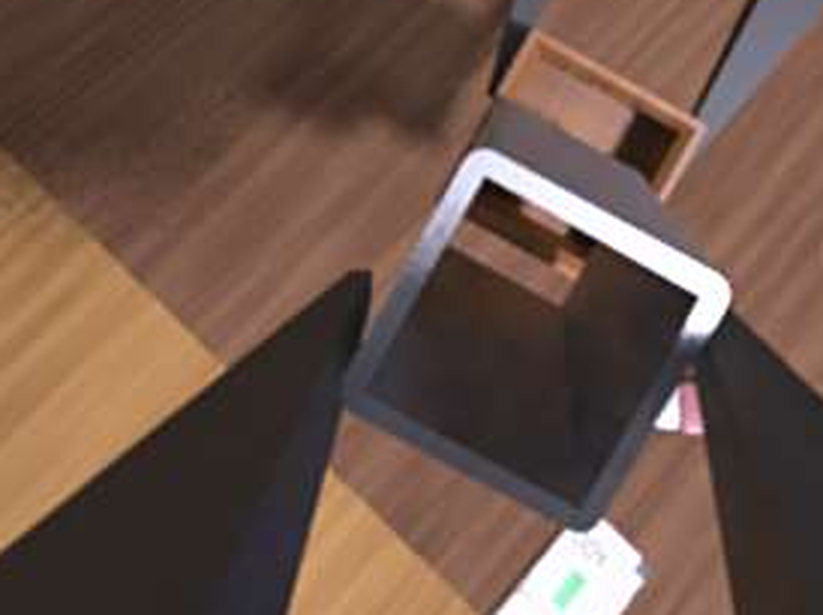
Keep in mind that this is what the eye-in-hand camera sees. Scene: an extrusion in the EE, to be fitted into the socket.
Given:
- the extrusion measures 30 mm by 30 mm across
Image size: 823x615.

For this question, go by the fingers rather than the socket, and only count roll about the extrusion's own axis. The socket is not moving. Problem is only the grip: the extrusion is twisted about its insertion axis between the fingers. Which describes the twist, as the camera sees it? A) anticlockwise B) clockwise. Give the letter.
B
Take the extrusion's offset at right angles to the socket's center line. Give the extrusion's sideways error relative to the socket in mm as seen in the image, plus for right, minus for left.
-7.1 mm
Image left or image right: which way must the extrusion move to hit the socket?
Image right
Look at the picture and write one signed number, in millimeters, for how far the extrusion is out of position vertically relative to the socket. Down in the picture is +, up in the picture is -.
+6.8 mm
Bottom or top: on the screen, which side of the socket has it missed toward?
bottom
